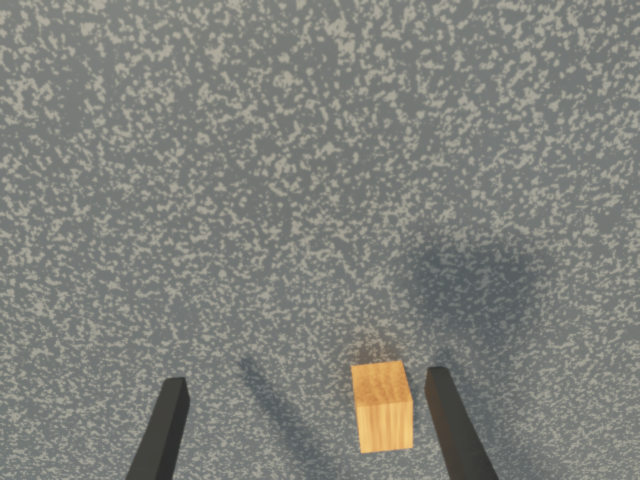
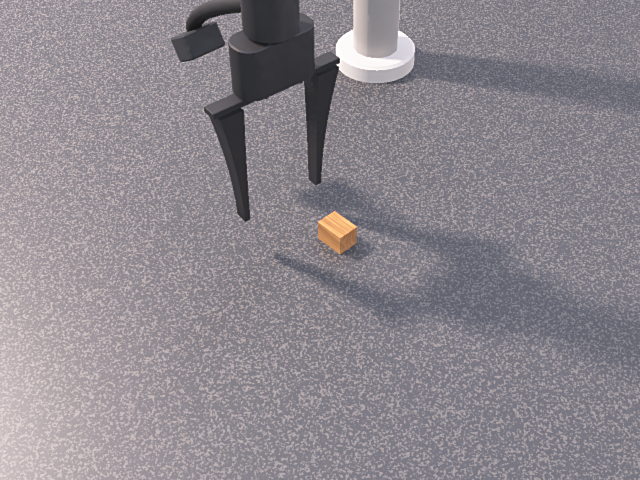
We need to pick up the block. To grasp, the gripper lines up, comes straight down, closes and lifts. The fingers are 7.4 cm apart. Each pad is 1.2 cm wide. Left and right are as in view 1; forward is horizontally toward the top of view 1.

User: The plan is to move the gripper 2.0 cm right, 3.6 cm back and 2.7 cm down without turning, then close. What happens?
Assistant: It's held firmly, and lifts cleanly.

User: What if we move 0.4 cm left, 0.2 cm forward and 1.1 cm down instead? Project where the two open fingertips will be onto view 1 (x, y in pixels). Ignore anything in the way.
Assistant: [181, 358] and [407, 349]
